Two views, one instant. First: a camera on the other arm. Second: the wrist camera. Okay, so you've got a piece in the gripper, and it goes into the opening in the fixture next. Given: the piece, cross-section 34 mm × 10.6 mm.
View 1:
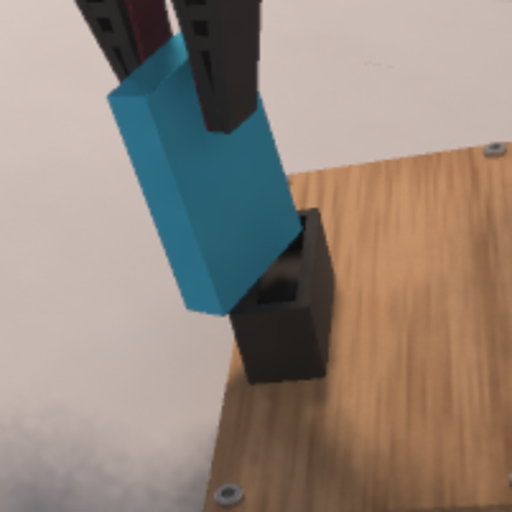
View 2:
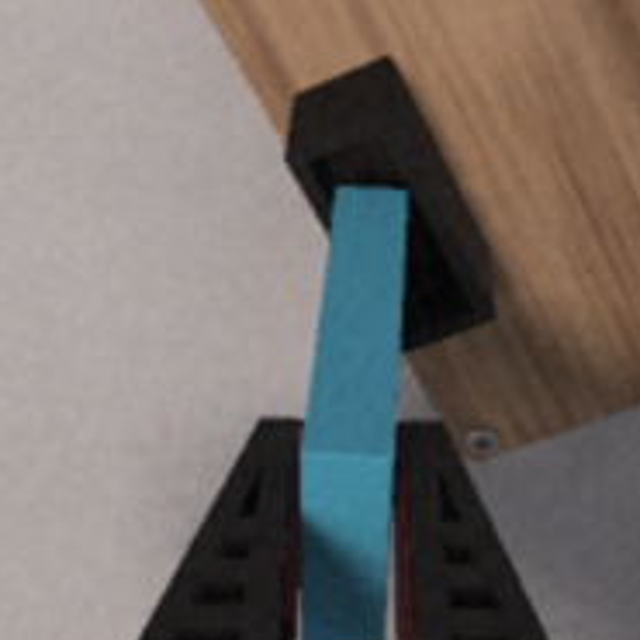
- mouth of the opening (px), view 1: x=275, y=259
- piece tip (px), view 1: x=245, y=270
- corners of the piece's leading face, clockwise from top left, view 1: x=265, y=225, x=302, y=230, x=224, y=317, x=187, y=310
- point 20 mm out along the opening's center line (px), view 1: x=256, y=187
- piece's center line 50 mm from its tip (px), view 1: x=182, y=85
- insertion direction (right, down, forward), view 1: [0.32, 0.82, 0.47]
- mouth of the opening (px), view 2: x=393, y=239
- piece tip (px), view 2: x=369, y=279
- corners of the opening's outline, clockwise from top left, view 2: x=306, y=162, x=379, y=132, x=475, y=311, x=405, y=337
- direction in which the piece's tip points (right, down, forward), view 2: [0.04, -0.51, 0.86]
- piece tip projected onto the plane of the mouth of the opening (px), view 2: x=369, y=275
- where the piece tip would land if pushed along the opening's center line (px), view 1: x=246, y=273
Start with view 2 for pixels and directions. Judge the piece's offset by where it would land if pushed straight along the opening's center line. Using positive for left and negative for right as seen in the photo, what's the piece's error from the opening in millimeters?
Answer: +4 mm
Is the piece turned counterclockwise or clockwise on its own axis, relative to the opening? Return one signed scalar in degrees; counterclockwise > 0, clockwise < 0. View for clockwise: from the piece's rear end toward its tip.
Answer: -27
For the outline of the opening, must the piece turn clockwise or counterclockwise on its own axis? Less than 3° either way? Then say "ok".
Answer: counterclockwise
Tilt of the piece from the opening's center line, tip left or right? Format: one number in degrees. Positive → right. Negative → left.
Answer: 2
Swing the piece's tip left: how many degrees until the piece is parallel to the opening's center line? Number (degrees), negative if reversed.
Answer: 2
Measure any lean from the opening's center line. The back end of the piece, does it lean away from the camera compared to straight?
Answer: Yes
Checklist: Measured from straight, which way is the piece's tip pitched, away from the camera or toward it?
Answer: The tip is pitched 2° toward the camera.
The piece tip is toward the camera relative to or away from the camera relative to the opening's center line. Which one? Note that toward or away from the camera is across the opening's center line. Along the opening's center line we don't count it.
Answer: away
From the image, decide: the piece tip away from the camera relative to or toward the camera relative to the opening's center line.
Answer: away
